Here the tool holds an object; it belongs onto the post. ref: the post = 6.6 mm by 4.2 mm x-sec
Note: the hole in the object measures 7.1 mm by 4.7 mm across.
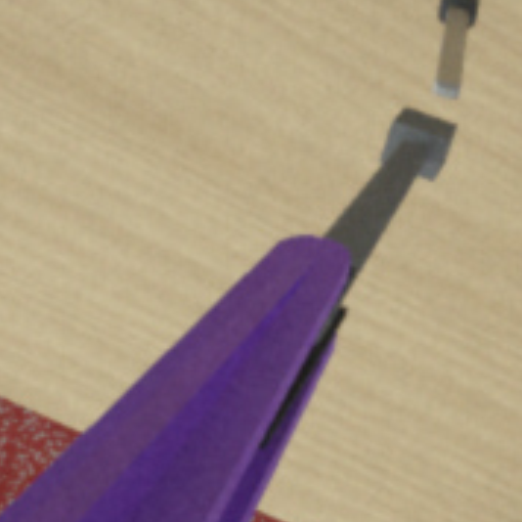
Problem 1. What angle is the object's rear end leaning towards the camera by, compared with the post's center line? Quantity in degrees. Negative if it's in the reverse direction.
+8

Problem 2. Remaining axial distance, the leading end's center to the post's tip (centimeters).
2.28 cm

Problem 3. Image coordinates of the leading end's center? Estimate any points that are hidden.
[424, 135]

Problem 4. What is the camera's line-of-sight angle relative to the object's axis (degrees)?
24°

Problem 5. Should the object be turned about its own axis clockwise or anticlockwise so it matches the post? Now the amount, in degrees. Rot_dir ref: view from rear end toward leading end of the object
Anticlockwise, 2°

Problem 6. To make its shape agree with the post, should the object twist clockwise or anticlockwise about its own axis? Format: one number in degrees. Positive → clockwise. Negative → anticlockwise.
-2

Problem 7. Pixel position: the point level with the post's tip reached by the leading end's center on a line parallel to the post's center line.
[432, 90]

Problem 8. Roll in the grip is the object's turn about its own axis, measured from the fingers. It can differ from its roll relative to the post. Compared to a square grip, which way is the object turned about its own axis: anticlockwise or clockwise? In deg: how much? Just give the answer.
Clockwise, 6°

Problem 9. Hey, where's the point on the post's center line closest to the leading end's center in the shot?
[439, 137]

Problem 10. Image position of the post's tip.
[446, 92]

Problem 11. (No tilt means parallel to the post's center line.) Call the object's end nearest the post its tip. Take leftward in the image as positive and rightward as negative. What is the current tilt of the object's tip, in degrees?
-10°

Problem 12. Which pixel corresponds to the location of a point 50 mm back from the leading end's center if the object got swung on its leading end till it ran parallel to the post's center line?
[401, 269]

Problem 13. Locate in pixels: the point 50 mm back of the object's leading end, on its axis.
[357, 229]
